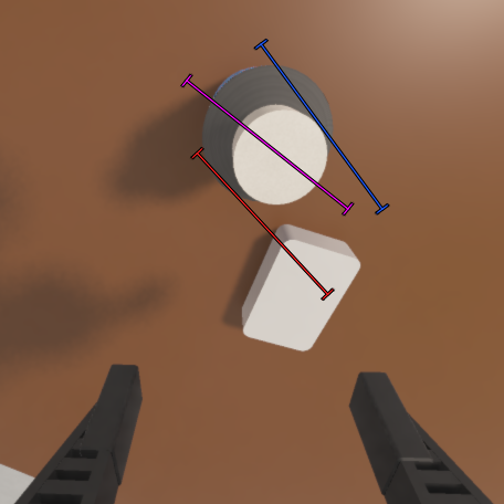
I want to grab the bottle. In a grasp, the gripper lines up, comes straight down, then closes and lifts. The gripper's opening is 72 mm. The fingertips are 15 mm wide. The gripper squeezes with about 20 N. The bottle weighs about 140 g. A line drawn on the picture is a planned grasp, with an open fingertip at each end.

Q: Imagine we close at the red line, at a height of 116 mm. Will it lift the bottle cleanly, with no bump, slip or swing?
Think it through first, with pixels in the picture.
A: Open fingertips: (197, 153) and (327, 294)
Way in: clear.
The fingers overlap it by 4 mm from their tips.
They only catch its edge, so the first finger pushes it aside.
Answer: No.
